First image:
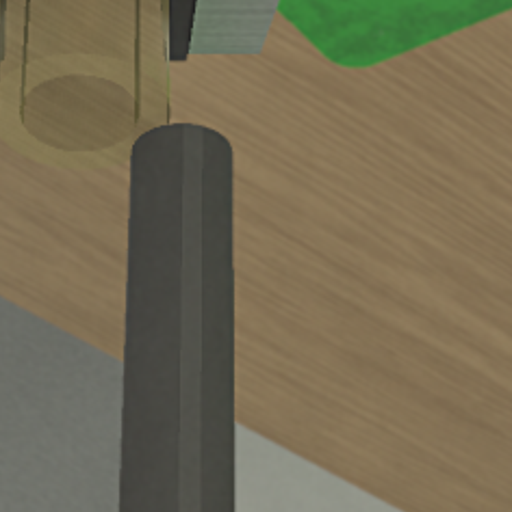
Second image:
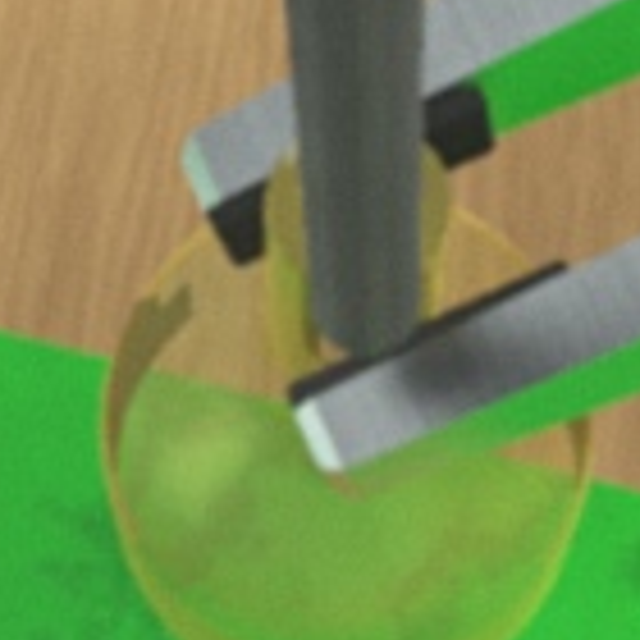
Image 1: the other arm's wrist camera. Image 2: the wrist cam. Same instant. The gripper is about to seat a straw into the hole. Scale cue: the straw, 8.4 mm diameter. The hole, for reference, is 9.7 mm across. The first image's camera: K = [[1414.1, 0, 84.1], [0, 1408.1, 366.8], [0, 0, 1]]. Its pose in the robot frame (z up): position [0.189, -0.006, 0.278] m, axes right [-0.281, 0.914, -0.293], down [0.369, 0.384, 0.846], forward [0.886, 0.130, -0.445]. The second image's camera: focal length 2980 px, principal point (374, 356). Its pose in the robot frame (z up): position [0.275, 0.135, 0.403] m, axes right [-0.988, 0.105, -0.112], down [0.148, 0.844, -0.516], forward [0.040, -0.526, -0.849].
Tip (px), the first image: (181, 154)
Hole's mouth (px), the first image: (79, 114)
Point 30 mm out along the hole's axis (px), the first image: (70, 446)
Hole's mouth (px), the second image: (358, 202)
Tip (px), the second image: (365, 304)
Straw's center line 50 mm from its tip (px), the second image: (355, 40)
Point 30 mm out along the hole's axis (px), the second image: (365, 52)
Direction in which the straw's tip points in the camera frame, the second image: [0.01, 0.31, 0.95]
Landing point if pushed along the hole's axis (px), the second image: (365, 310)
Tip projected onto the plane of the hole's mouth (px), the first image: (181, 140)

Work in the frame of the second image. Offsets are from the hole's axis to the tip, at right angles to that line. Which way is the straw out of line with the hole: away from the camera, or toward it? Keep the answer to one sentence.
It is out of line toward the camera.

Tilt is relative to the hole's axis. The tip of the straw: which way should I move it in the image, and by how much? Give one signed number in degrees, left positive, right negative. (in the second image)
2°

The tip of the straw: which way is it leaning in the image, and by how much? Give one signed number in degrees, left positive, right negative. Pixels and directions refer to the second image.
-2°

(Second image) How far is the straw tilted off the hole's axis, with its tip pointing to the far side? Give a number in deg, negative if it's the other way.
-1

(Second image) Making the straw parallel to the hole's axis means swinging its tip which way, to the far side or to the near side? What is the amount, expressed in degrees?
Far side, 1°

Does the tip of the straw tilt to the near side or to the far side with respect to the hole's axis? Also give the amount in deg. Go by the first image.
Near side, 1°
